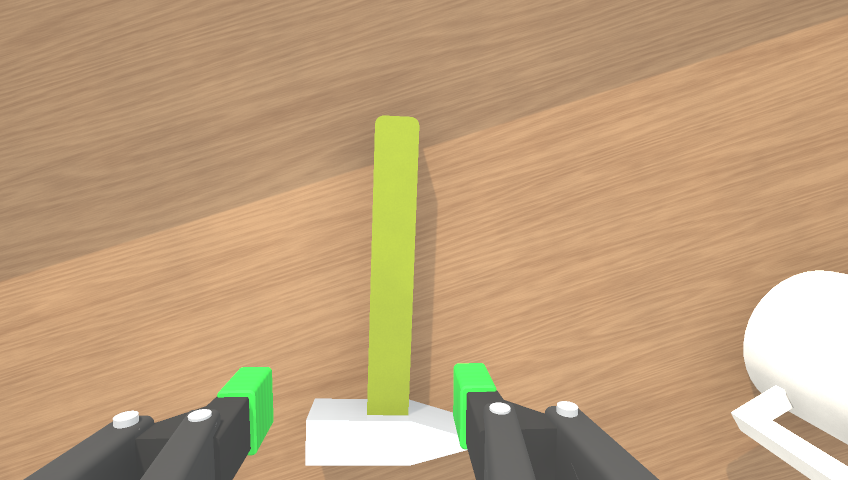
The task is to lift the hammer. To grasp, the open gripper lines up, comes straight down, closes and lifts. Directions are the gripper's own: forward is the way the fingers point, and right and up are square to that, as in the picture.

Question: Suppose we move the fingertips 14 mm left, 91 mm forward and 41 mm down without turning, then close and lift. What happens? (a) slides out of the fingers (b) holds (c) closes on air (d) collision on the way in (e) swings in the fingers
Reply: c
